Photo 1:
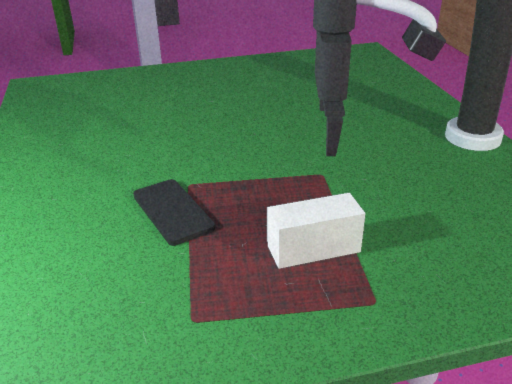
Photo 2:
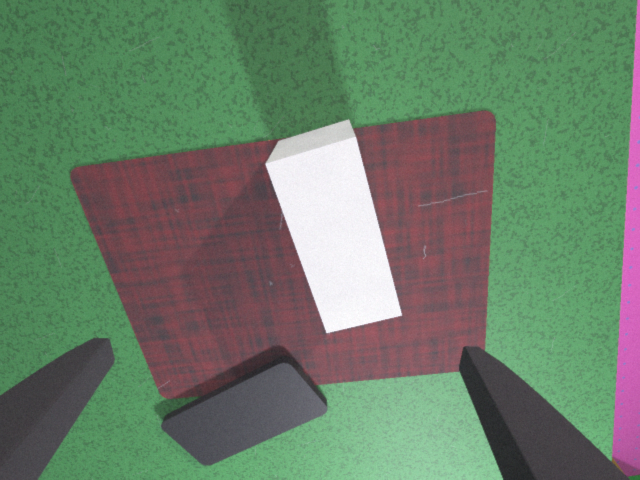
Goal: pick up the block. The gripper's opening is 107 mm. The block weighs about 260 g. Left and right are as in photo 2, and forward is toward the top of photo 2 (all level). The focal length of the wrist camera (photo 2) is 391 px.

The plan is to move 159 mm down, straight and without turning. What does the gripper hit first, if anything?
The block
